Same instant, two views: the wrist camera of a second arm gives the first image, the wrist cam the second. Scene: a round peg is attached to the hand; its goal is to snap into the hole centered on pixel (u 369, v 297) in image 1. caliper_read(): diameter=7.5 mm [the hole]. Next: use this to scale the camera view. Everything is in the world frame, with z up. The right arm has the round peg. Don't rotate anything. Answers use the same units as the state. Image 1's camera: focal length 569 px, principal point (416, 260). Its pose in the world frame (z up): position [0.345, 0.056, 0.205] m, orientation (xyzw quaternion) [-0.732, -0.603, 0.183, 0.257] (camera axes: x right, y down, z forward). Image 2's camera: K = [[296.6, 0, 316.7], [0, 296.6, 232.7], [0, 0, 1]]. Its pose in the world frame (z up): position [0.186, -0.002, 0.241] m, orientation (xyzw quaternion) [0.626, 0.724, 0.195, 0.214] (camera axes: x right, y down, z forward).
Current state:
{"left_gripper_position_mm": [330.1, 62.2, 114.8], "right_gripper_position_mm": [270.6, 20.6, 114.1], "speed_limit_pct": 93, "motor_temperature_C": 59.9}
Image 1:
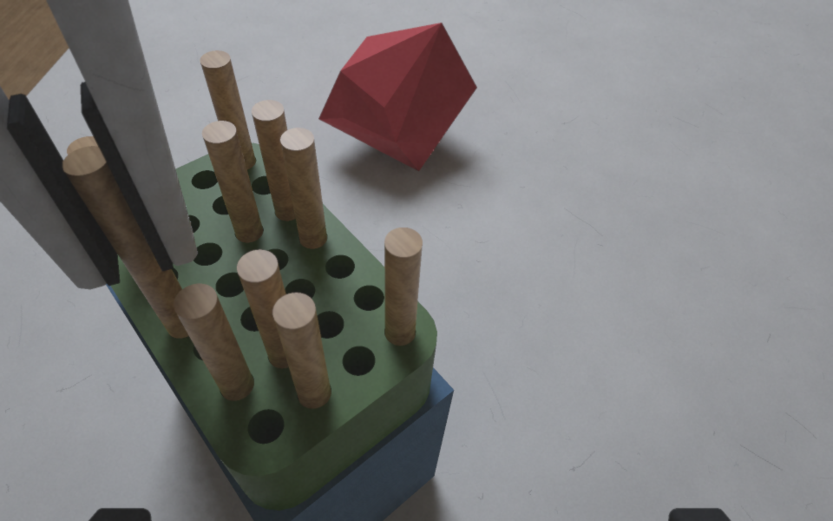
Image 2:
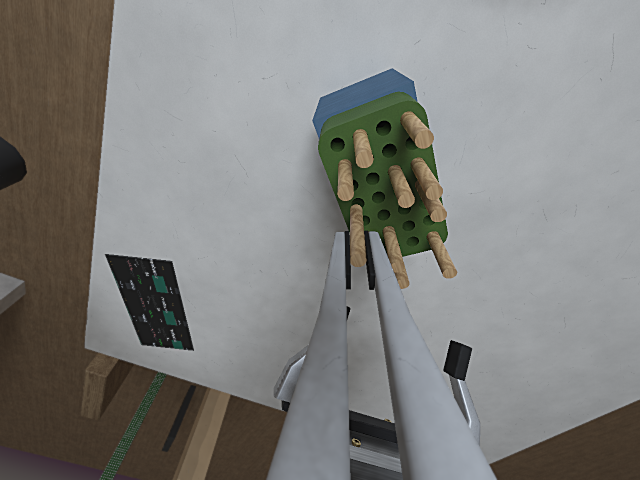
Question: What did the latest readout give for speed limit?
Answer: 93%
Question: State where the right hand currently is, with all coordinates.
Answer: [270.6, 20.6, 114.1]
